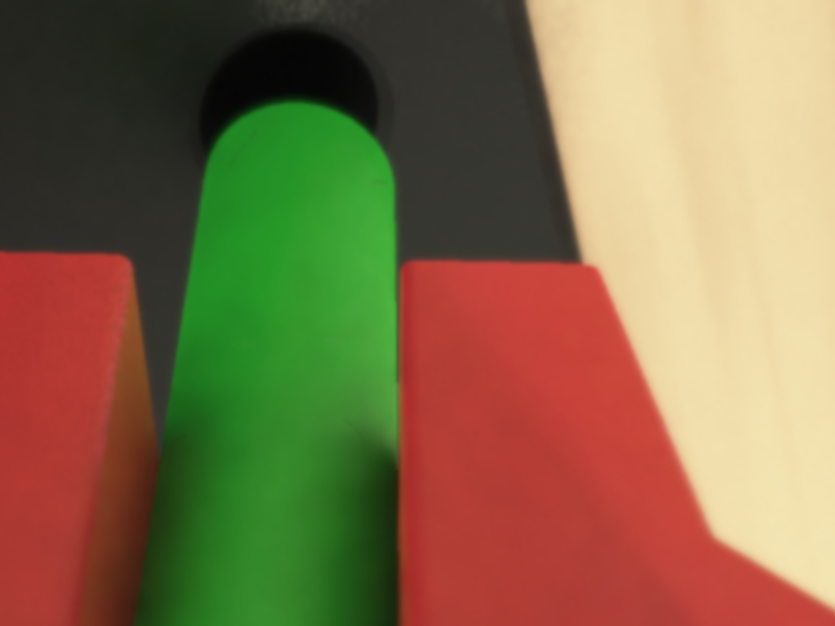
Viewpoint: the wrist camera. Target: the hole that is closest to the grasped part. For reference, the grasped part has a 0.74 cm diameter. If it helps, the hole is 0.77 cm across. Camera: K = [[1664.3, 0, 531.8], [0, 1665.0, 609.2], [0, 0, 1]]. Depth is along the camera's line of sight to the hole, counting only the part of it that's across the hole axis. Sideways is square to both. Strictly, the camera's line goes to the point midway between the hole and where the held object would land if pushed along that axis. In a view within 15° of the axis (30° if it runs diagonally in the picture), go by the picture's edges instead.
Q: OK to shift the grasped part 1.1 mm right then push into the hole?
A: No. Tilt the grasped part's back end 15° right and 8° to the far side, pivoting on its tip. Then make that move, and guide it straight in.
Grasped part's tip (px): (300, 191)
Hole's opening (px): (293, 124)
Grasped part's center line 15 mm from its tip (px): (284, 414)
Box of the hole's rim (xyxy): [201, 34, 382, 207]
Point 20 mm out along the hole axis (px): (453, 401)
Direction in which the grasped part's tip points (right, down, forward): [-0.07, -0.68, 0.73]
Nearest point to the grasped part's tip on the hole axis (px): (323, 175)
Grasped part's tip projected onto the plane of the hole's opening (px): (271, 139)
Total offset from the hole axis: 1.1 mm
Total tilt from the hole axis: 17°
